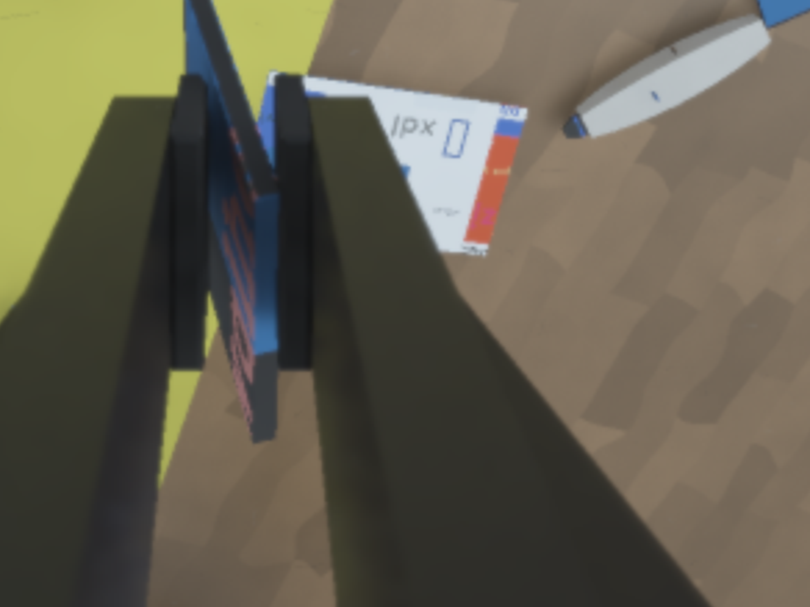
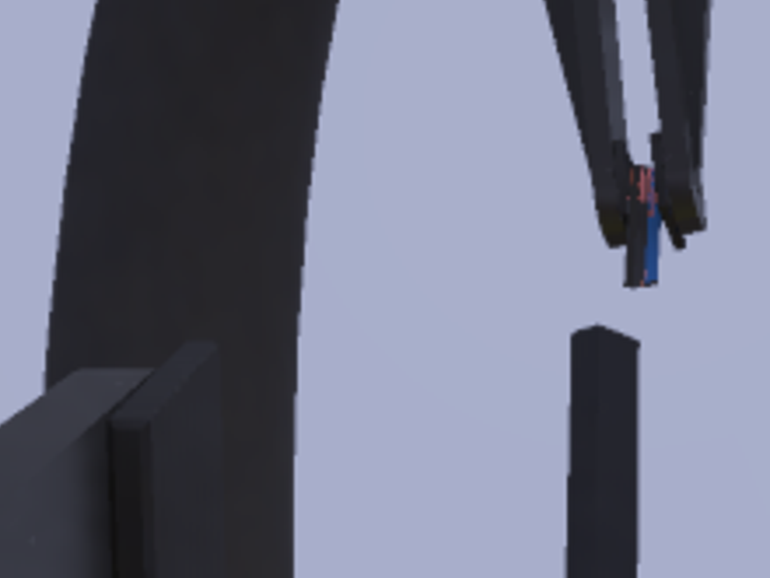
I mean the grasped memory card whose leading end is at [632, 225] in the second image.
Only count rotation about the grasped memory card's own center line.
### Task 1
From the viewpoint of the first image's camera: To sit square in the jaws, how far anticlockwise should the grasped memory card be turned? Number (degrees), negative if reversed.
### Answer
-14
